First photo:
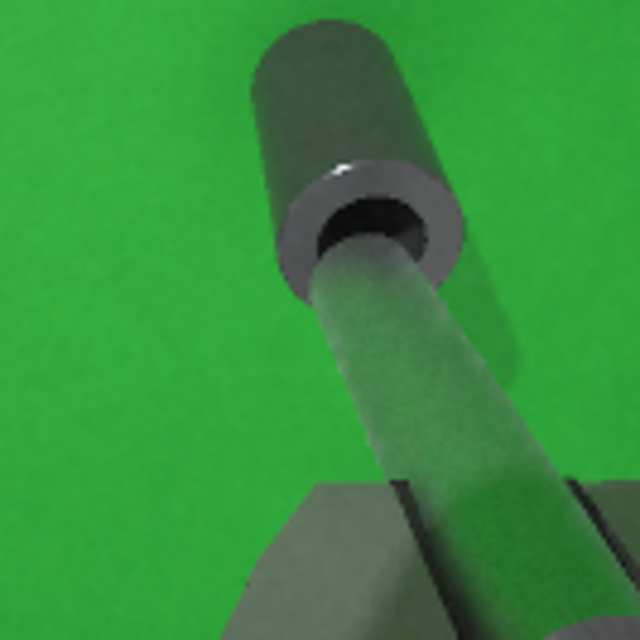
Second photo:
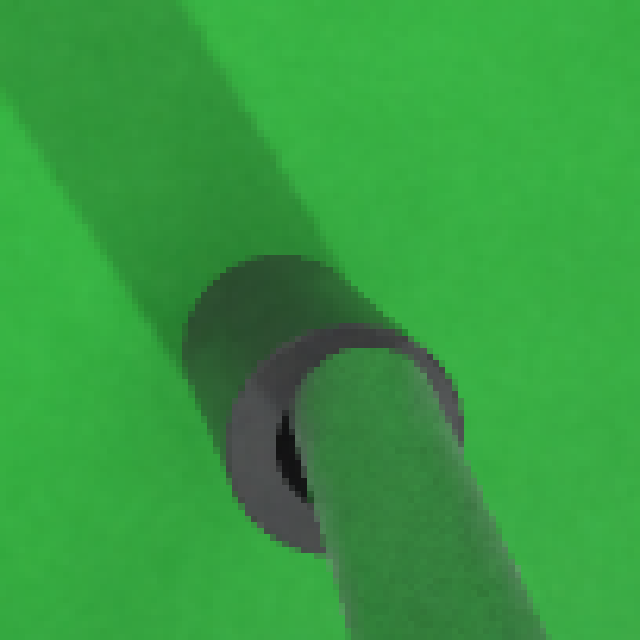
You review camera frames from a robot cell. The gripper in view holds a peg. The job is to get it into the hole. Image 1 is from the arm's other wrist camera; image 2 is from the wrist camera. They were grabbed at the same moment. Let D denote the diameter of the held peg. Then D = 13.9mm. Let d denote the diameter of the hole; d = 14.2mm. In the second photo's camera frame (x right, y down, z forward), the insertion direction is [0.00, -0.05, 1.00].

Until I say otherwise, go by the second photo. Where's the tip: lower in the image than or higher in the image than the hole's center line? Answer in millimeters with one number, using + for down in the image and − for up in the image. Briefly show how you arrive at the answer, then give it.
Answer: Tip at (362, 411), hole at (347, 443)
Gap along the axis ≈ 3.2 mm
Pushed straight in, it lands at (356, 403)
Its miss has a component of 40.3 px up in the image
Scale that way ≈ 9.79 px/mm
Offset = 40.3 / 9.79 = 4.1 mm
Answer: -4.1
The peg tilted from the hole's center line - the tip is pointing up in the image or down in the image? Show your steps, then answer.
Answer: Tip at (362, 411)
30 mm back along its center line: (427, 587)
If it were straight, that would be at (442, 508)
The difference has a component of 81.8 px down in the image
At about 11.97 px/mm, that's 81.8 / 11.97 = 6.8 mm
Its back end leans asin(6.8 / 30) = 13° that way, so its tip points up in the image
Answer: Up
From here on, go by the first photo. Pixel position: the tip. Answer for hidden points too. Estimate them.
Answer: (364, 286)
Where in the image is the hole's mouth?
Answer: (372, 244)
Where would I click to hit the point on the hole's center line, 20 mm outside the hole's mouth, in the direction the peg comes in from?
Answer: (400, 342)
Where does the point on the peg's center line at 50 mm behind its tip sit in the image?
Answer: (479, 498)
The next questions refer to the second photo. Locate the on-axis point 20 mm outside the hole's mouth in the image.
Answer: (392, 506)
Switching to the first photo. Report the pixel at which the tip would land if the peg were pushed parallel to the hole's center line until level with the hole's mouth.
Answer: (360, 271)
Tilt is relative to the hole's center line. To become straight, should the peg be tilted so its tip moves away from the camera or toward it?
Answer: It should be tilted so its tip moves toward the camera.
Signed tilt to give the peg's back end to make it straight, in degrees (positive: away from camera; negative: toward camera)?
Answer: +12°
